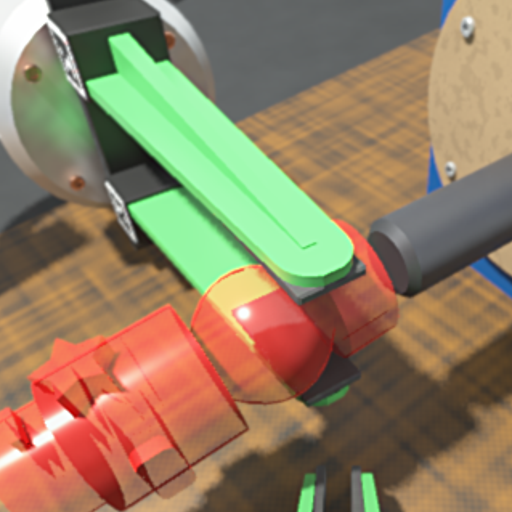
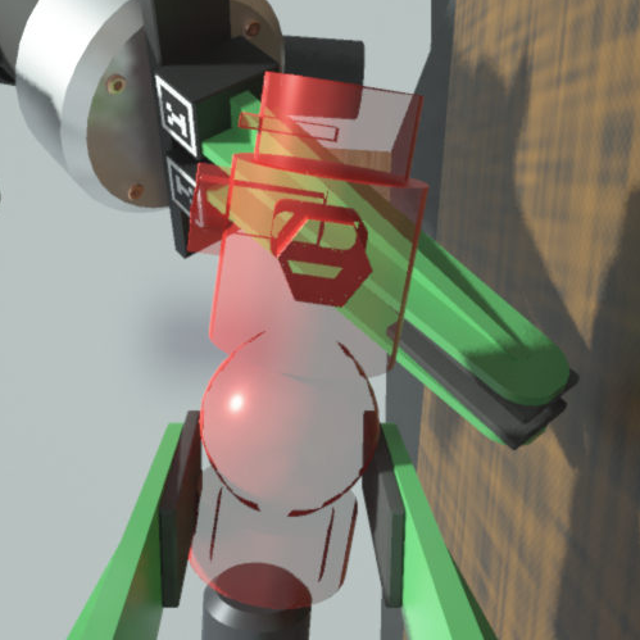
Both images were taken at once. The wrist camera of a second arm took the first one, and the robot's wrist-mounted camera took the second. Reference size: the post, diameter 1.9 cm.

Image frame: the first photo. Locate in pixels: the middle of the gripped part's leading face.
(361,275)

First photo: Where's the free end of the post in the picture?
(386,263)

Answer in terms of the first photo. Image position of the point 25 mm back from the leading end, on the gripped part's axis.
(265,333)

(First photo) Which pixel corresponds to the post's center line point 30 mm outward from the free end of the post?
(271,324)

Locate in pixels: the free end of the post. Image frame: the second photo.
(258,586)

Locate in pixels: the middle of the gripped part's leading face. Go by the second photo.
(267,559)

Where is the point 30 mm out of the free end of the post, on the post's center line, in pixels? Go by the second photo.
(268,426)

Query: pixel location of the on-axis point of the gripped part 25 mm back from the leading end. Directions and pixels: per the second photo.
(289,424)

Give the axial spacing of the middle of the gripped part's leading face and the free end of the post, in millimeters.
6.2

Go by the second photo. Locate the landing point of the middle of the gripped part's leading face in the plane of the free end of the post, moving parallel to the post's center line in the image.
(265,591)

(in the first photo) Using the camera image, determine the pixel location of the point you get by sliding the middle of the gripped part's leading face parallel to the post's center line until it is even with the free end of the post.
(383,264)

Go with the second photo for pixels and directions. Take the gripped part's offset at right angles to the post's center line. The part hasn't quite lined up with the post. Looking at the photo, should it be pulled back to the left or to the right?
It should be pulled back to the left.

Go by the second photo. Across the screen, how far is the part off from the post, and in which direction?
1.2 mm to the right

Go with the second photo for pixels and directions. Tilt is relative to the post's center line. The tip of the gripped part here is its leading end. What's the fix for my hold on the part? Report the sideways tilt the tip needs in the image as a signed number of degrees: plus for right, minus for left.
5°

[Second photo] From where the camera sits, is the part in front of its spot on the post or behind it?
in front

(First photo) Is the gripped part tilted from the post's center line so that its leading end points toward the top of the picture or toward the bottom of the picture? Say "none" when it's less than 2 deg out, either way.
up
